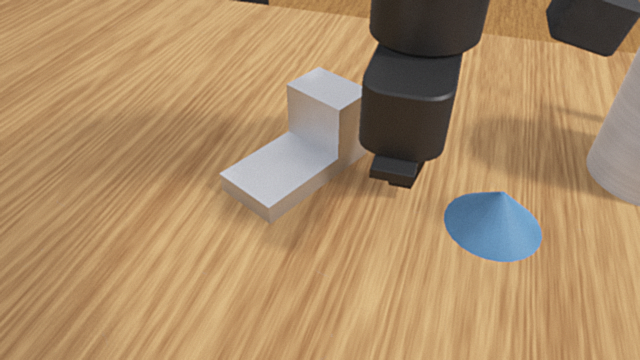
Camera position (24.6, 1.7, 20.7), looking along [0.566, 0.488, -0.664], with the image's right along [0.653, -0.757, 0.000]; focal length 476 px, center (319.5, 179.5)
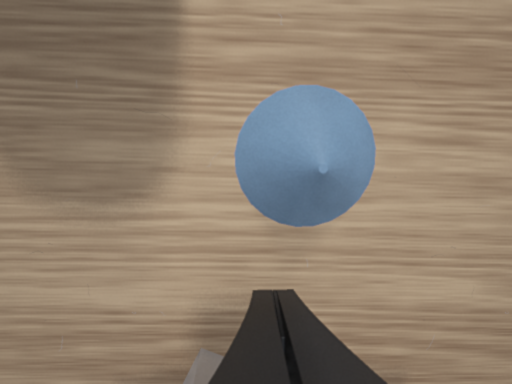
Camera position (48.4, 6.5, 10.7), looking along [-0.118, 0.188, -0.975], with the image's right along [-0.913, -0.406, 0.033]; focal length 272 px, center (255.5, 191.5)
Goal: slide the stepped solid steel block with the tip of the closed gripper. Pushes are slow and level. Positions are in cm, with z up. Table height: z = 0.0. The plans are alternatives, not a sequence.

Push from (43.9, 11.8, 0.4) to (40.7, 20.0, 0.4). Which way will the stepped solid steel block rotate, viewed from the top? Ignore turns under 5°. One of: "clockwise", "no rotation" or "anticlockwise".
clockwise

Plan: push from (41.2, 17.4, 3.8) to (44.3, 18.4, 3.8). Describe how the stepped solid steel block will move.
It slides, and turns counterclockwise by about 25° (seen from above).

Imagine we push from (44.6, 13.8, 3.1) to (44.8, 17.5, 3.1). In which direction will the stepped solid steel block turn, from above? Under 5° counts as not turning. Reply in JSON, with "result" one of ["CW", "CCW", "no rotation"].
{"result": "CCW"}

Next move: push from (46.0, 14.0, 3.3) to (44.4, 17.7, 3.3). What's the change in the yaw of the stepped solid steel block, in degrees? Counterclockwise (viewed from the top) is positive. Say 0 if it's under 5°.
23

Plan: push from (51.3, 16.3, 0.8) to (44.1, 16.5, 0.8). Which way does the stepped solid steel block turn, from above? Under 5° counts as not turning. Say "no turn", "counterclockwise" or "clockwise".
clockwise

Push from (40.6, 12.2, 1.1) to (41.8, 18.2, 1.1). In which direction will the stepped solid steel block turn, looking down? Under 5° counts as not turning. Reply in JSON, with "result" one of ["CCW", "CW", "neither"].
{"result": "CW"}

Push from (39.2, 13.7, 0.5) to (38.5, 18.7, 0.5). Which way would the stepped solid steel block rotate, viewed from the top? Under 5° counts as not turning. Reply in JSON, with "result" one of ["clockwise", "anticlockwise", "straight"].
{"result": "clockwise"}
